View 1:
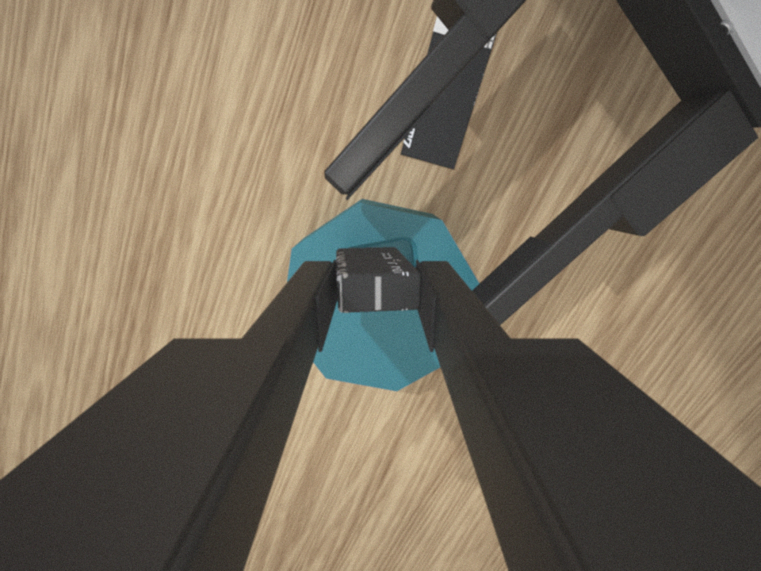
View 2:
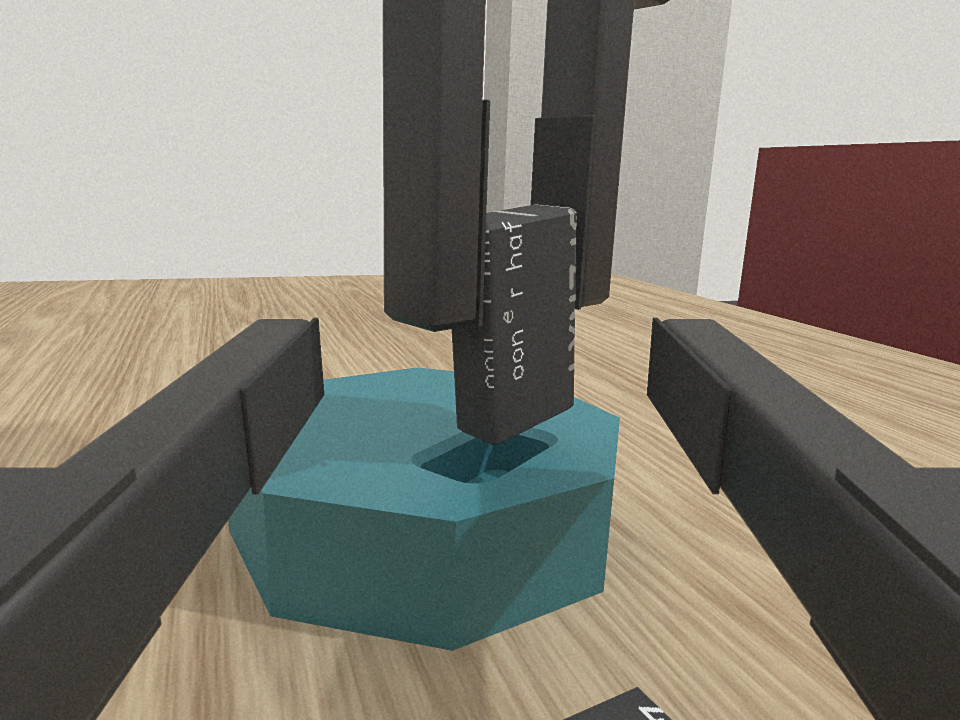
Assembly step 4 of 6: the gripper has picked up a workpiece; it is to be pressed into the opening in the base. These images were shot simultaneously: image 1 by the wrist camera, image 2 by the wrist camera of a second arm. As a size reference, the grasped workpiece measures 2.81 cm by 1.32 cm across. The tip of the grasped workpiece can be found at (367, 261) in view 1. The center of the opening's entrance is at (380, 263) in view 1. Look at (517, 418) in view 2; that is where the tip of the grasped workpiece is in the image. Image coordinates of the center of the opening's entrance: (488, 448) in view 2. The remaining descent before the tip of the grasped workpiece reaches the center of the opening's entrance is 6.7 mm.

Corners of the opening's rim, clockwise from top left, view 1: (343, 252), (411, 239), (417, 275), (351, 287)
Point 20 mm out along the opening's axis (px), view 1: (381, 275)
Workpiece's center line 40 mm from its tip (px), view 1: (377, 286)
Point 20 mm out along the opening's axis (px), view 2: (491, 365)
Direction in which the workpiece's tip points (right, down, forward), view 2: [0.03, 0.93, 0.35]
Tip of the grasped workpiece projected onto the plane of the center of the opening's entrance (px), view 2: (515, 445)
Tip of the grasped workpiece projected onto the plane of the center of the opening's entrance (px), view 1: (367, 258)
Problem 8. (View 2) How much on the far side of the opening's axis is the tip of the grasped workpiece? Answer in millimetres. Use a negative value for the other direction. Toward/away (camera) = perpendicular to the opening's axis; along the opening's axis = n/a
3
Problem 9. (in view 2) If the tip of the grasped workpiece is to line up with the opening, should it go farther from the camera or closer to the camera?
Closer
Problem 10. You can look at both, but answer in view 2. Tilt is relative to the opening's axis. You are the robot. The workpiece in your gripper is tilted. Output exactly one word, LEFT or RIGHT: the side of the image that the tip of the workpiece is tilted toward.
RIGHT
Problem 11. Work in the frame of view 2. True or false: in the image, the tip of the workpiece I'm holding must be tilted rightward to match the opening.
False
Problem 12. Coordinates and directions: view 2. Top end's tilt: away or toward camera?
toward
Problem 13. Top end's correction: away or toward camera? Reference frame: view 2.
away
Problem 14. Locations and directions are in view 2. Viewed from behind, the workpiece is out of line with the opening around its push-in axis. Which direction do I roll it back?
Counterclockwise
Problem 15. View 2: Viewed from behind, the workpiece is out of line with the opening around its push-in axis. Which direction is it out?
Clockwise
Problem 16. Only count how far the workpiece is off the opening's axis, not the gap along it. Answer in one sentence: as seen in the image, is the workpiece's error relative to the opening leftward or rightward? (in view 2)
Its error is rightward.
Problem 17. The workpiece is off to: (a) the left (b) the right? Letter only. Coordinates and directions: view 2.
b
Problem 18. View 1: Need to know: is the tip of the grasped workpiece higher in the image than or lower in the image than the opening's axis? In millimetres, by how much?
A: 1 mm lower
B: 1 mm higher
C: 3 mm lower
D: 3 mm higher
D
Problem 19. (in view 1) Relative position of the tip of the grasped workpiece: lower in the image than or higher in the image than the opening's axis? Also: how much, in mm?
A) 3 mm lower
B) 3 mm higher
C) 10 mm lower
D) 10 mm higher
B
